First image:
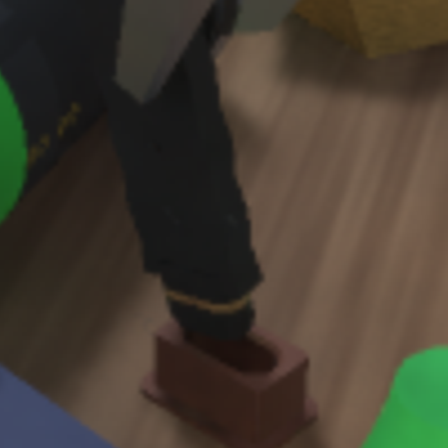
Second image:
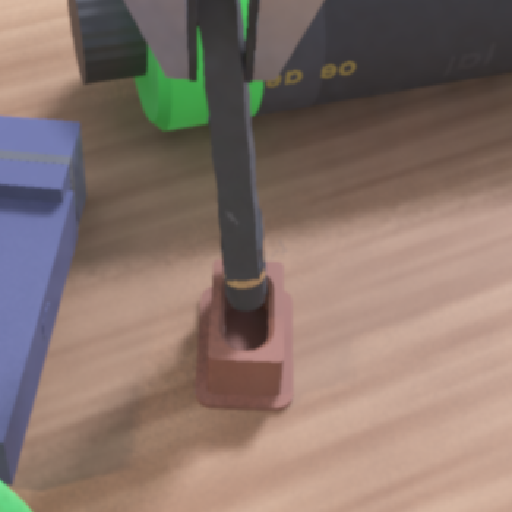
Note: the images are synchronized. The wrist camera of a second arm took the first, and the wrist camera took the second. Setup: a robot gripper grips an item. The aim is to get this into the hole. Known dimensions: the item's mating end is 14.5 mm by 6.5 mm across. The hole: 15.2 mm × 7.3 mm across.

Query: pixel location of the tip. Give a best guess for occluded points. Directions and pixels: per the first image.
(214, 324)

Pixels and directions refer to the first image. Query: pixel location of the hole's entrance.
(231, 343)

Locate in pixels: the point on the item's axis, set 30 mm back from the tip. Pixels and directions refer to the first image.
(172, 146)

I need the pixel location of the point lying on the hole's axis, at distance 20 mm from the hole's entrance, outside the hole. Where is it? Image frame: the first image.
(237, 228)

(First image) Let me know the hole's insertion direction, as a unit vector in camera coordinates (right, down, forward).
[0.00, 0.88, 0.47]

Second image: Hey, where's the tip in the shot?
(247, 285)

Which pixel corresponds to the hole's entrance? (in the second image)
(247, 308)

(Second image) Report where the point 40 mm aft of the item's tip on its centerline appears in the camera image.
(226, 70)

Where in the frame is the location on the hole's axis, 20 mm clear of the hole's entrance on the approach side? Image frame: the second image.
(251, 226)

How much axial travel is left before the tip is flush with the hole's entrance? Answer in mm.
1.9 mm

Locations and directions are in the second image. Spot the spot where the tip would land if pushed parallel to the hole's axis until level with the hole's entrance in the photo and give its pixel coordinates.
(246, 293)

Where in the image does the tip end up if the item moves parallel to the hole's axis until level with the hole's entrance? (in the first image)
(214, 334)

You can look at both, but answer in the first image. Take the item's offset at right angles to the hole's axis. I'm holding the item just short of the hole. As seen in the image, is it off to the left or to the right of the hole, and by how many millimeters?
To the left, 2.6 mm

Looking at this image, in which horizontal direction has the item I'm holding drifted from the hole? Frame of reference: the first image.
To the left.

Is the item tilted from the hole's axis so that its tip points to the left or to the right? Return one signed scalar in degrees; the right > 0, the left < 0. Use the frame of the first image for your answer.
13.7

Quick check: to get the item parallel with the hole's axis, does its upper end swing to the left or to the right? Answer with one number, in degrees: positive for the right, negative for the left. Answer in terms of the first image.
13.7

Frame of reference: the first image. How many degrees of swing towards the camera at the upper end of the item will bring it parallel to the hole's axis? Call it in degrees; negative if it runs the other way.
2.5

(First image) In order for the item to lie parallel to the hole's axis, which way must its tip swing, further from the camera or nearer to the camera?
further

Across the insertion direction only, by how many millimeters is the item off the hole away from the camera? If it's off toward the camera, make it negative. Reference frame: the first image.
+1.8 mm

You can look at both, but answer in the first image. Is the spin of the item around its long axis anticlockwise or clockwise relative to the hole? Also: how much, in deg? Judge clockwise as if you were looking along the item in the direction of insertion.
anticlockwise, 1.4°
